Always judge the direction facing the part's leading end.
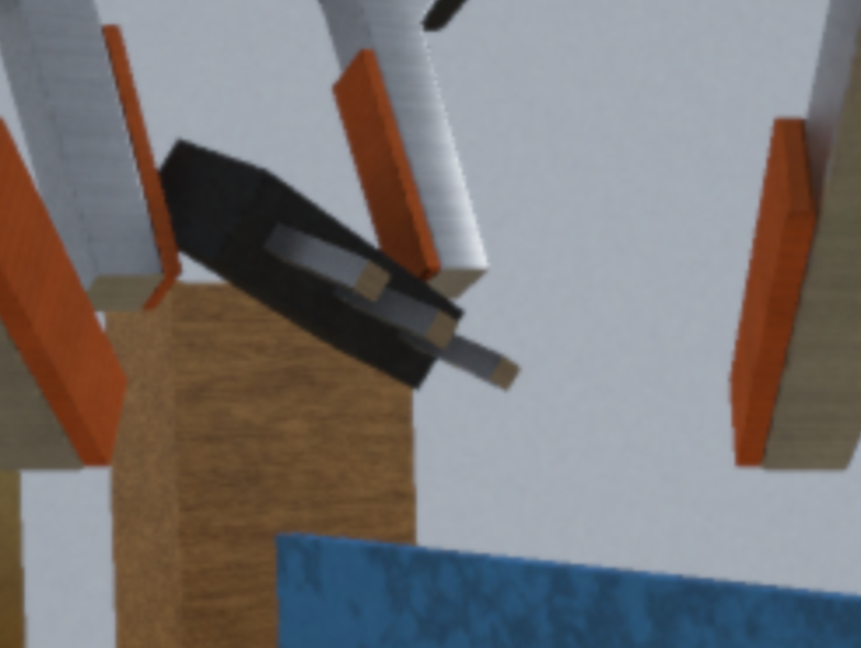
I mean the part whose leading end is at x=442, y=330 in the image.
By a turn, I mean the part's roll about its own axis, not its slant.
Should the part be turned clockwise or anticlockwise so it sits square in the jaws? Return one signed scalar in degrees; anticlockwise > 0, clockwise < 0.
31

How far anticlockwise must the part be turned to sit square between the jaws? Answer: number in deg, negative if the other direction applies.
31
